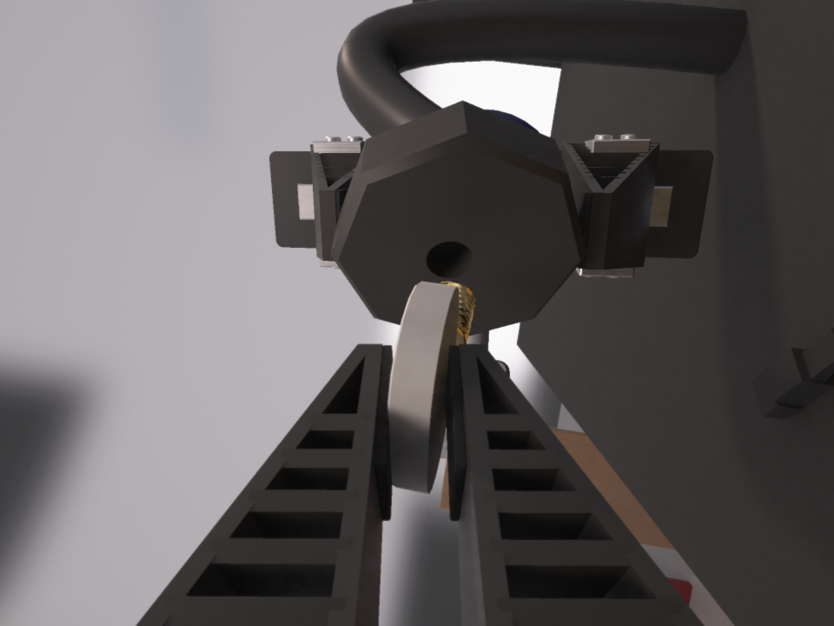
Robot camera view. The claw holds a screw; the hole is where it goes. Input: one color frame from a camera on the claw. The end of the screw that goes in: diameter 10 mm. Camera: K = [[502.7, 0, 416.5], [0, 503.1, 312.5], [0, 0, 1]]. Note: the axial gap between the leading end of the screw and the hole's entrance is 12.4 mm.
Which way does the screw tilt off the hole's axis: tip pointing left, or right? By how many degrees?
12° right

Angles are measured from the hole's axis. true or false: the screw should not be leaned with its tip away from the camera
true

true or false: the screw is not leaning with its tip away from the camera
false

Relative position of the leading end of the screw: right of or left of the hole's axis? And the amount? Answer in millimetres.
0.1 mm left

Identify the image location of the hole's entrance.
(449, 260)

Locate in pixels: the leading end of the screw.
(451, 299)

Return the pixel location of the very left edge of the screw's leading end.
(428, 298)

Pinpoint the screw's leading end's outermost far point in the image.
(452, 317)

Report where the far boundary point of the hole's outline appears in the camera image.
(450, 277)

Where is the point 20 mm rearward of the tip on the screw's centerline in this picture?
(432, 367)

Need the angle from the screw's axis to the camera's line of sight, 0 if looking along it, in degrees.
38

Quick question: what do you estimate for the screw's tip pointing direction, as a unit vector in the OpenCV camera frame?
[0.22, -0.61, 0.76]

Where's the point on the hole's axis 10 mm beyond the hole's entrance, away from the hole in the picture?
(451, 291)

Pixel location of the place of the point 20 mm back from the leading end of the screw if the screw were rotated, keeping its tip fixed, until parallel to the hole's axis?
(456, 378)

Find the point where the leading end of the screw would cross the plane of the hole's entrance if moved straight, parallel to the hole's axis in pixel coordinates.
(449, 260)
